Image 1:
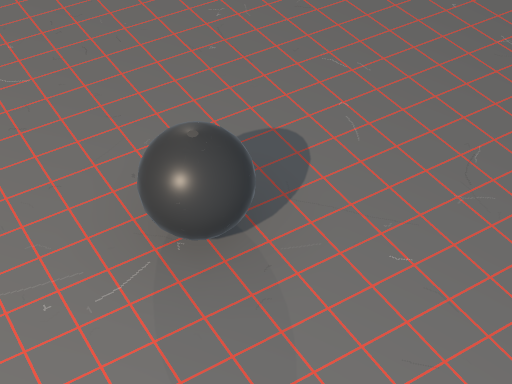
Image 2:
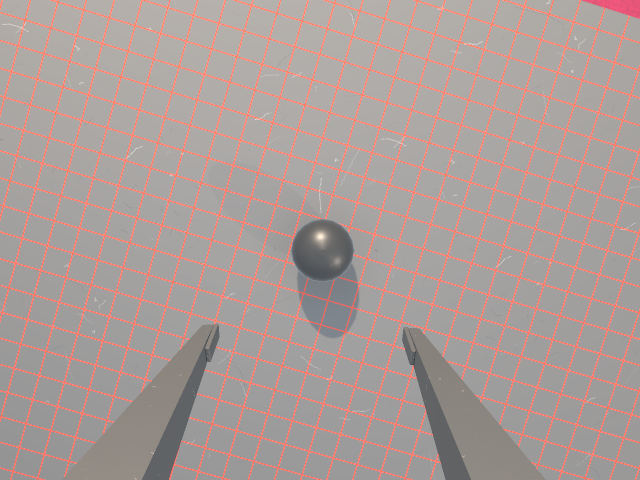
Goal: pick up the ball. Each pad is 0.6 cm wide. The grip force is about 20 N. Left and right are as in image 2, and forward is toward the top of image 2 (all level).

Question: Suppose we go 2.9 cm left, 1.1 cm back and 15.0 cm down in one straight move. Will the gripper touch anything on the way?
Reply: No.
